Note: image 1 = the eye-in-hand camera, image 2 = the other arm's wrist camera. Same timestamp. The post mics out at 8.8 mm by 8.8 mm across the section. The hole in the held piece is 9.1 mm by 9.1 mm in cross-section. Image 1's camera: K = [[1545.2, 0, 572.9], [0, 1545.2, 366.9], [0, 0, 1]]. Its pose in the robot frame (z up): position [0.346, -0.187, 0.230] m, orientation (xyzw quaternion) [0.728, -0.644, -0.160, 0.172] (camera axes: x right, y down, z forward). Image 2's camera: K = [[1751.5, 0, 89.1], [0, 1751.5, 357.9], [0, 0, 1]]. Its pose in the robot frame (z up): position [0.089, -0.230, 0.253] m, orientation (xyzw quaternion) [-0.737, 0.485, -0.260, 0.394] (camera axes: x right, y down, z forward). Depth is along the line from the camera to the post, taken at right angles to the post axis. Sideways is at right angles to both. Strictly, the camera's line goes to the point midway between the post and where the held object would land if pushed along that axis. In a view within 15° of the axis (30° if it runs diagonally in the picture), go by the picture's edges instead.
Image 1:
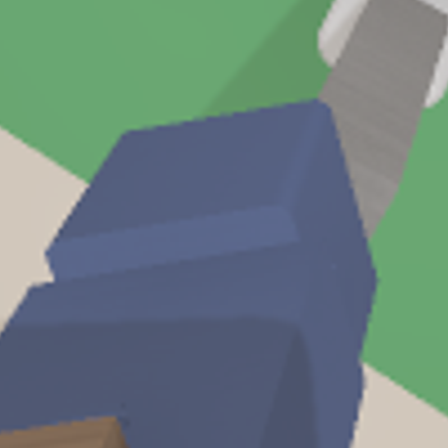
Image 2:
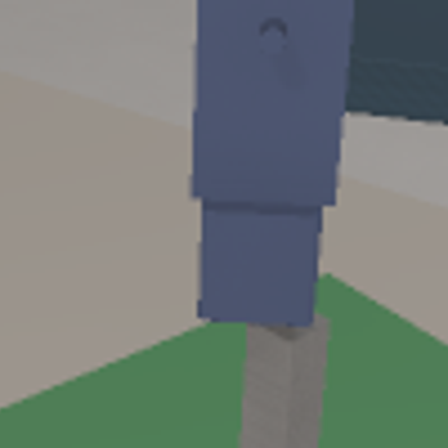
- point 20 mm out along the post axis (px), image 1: [279, 311]
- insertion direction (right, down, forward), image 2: [0.00, 0.83, 0.55]
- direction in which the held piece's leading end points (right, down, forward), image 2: [0.01, 0.79, 0.61]
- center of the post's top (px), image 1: [325, 204]
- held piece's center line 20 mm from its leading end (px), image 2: [264, 174]
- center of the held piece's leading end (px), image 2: [256, 291]
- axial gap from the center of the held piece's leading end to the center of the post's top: 3 mm
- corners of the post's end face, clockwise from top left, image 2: [246, 318], [286, 297], [331, 320], [291, 342]

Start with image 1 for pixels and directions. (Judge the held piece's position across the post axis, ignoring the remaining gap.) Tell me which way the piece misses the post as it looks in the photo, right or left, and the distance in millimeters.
Left, 5 millimeters

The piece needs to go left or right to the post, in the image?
Right
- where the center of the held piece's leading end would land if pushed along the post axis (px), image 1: [260, 197]

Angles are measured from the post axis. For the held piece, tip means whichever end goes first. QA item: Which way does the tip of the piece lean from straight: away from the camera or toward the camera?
The tip leans 3° toward the camera.
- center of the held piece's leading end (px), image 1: [251, 213]
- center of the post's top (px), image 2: [288, 319]
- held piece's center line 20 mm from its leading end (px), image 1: [197, 343]

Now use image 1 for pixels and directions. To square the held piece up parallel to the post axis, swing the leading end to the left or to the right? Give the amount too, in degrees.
2° right

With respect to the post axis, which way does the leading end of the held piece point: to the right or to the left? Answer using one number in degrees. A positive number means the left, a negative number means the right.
2
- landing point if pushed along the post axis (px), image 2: [255, 312]

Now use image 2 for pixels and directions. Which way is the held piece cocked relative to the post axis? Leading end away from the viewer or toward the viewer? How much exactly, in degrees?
4° away

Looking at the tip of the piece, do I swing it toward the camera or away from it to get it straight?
Toward
